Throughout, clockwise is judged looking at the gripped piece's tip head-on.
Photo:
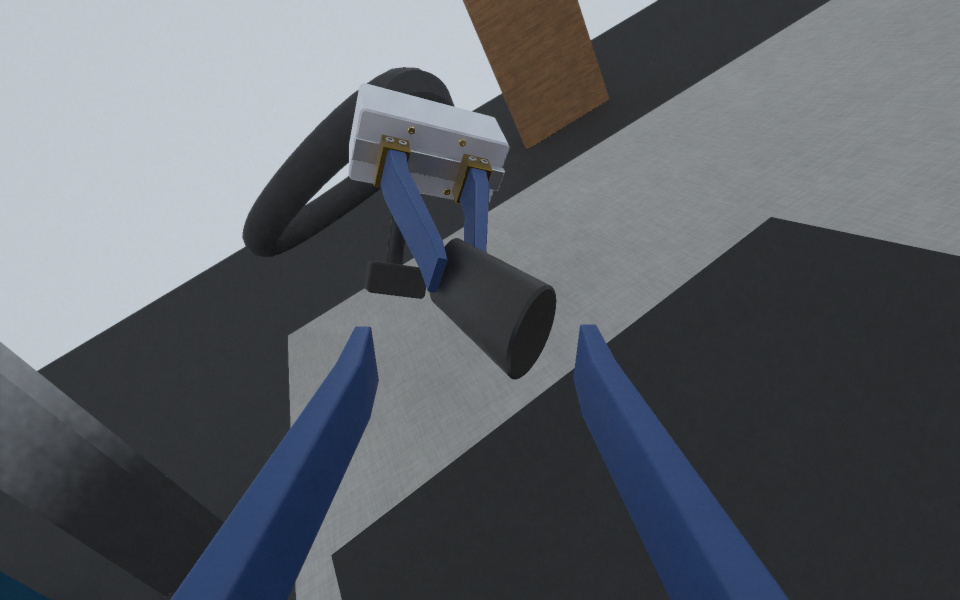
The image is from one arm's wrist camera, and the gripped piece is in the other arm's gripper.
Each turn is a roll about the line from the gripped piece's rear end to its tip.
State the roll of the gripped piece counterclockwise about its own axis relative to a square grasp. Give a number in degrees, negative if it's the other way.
-8.7
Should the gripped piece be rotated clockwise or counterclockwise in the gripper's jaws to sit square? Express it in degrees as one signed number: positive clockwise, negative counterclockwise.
-8.7
